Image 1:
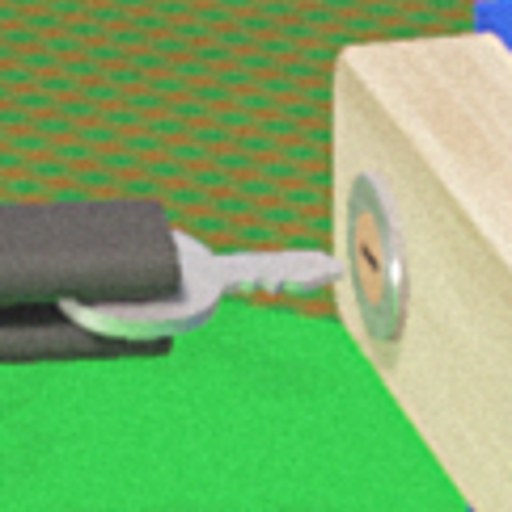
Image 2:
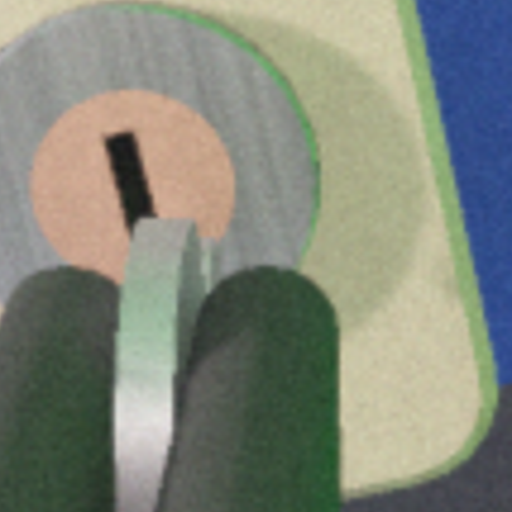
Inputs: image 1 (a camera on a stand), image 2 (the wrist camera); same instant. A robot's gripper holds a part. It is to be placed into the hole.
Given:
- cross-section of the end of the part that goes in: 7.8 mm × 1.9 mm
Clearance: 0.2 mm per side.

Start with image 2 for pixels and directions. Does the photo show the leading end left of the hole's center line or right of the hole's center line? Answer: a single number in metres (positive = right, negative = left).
0.0056

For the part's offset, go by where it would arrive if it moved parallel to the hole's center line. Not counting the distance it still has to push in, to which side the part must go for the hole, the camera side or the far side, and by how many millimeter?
To the camera side, 3.2 mm.

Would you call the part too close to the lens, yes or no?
No

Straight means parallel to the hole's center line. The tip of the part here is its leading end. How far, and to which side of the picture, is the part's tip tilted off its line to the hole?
2° to the right

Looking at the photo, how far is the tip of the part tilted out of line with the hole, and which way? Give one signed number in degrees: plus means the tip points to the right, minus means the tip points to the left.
2°

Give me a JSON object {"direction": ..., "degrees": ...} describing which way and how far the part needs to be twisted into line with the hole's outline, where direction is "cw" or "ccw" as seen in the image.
{"direction": "ccw", "degrees": 12}

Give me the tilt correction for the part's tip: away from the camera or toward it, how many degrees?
Away from the camera, 3°

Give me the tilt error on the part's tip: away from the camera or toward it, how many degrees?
Toward the camera, 3°
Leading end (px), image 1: (343, 271)
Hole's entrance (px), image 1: (369, 257)
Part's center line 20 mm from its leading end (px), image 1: (209, 277)
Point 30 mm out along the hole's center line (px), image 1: (168, 279)
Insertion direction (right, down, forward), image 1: [0.92, -0.12, 0.38]
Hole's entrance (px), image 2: (133, 189)
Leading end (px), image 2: (207, 254)
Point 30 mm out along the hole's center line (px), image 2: (105, 329)
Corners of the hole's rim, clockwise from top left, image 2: (101, 136), (134, 128), (164, 241), (131, 248)
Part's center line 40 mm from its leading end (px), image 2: (151, 503)
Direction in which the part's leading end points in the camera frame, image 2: [0.00, -0.37, 0.93]
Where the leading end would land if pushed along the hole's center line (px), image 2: (208, 244)
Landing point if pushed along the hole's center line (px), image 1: (360, 269)

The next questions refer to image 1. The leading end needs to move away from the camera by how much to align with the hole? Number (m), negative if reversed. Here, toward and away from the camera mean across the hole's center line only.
-0.0062

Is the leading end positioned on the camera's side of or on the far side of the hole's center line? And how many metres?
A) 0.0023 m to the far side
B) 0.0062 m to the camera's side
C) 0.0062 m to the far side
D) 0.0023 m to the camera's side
C
